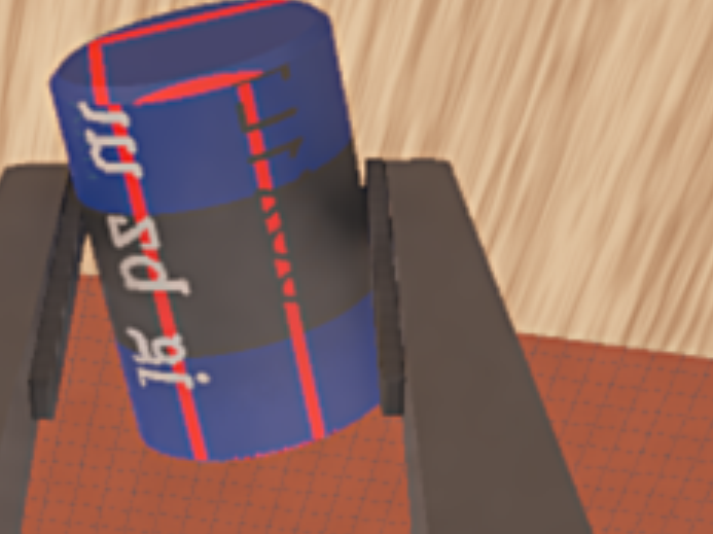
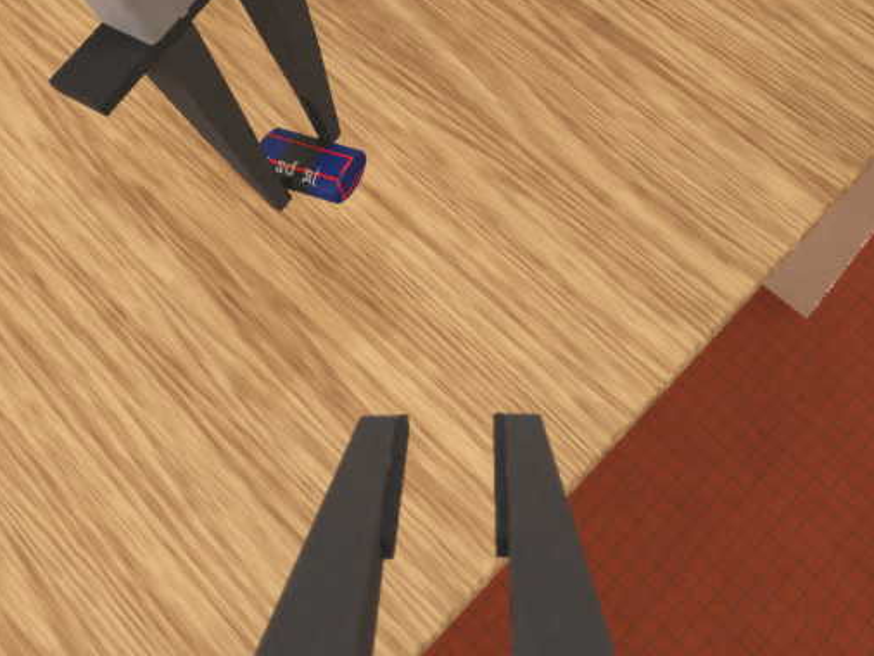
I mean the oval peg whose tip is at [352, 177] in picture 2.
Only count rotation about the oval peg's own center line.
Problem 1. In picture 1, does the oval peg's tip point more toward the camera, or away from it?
Away

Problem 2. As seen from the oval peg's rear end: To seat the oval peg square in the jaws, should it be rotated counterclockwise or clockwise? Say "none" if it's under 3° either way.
Clockwise

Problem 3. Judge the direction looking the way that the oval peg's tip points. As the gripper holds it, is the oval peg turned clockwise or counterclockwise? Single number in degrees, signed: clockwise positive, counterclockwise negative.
-9
